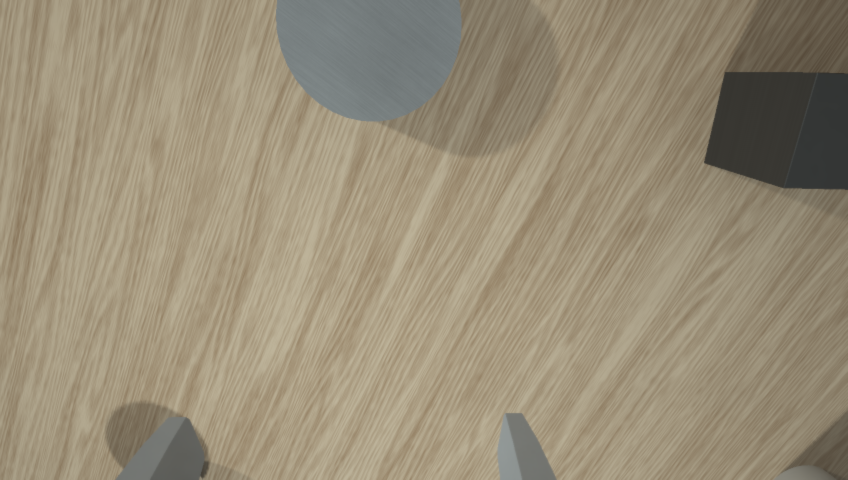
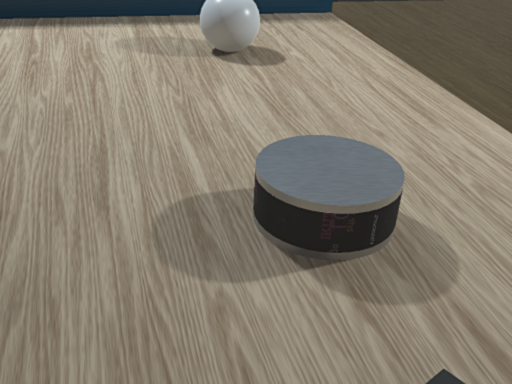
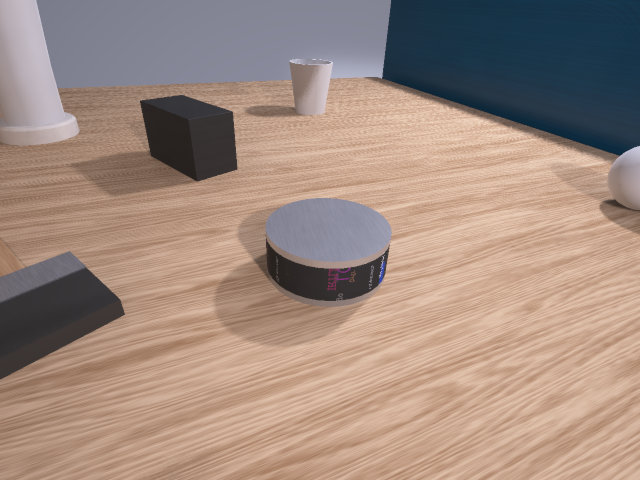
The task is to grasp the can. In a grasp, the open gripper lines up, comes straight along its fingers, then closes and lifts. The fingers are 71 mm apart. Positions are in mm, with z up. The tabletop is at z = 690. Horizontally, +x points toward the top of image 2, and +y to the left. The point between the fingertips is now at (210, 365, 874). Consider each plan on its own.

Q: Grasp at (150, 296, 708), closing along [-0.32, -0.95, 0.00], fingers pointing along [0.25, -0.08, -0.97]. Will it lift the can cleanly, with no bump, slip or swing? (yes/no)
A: no

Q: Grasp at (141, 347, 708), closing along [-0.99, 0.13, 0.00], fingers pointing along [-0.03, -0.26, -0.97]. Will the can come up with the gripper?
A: No

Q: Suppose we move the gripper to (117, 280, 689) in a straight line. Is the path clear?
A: No.
